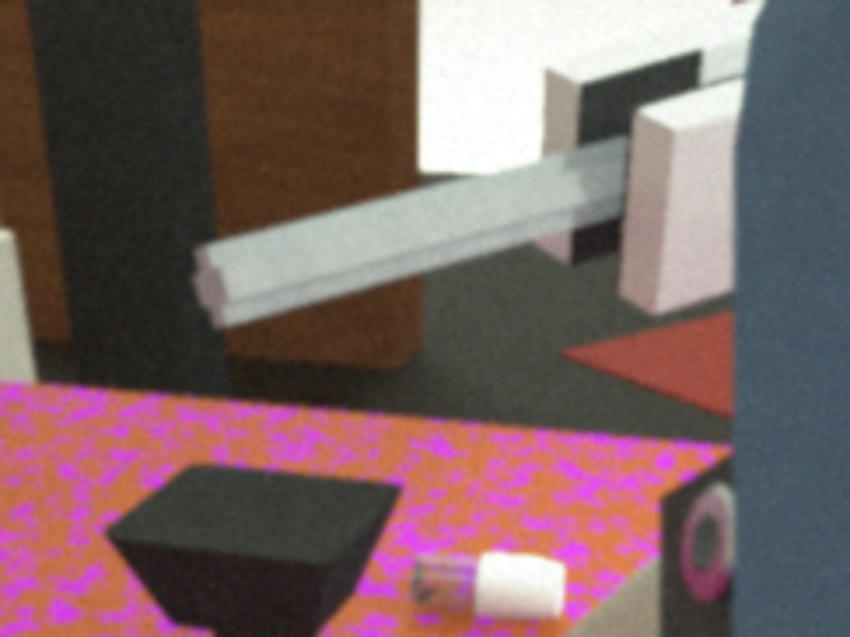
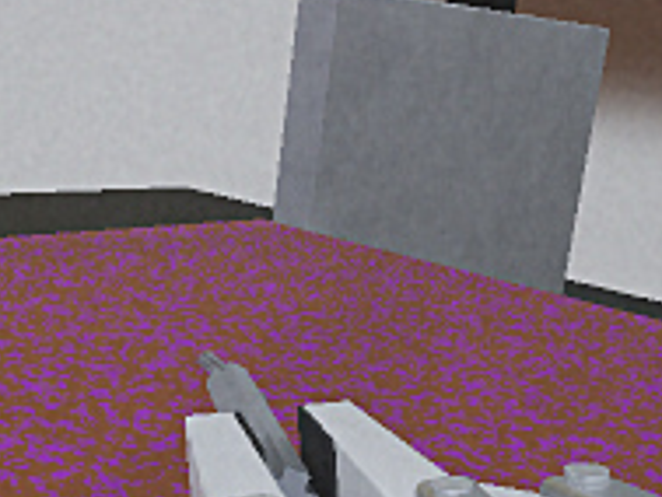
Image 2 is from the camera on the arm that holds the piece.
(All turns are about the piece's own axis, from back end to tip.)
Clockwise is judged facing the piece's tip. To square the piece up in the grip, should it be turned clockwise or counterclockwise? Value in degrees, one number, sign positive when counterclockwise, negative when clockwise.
-27
